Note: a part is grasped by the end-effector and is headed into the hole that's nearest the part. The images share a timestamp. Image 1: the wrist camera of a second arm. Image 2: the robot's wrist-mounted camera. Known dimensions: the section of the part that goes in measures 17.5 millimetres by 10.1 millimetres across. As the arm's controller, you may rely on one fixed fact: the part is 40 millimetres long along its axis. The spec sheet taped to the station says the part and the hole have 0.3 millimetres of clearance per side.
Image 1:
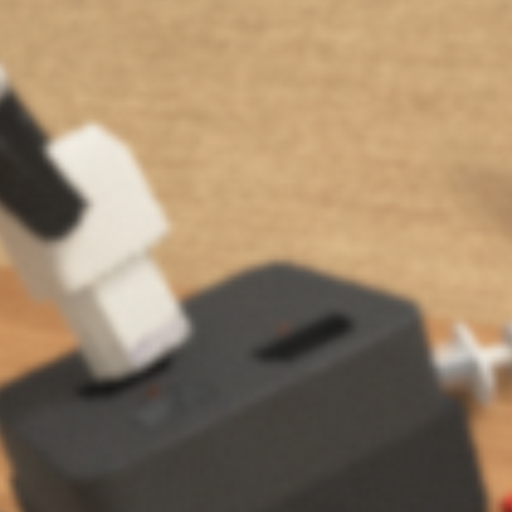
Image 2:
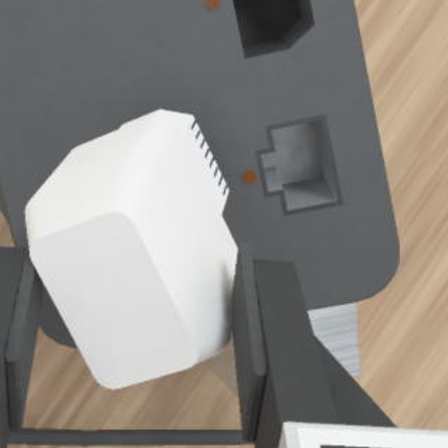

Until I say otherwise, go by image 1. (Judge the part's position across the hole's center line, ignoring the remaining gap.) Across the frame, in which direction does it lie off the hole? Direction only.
right
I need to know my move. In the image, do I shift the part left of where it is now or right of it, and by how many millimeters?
Left of it, 5 mm
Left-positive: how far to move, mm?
5 mm
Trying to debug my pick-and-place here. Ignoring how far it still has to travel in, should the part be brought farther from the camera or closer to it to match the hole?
Farther
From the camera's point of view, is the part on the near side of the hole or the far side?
The near side.
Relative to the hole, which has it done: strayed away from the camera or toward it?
toward
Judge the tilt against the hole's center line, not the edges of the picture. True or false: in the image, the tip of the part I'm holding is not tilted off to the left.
True
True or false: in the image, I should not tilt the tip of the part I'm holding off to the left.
False
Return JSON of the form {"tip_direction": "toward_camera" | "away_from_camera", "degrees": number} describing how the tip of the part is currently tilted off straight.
{"tip_direction": "toward_camera", "degrees": 7}
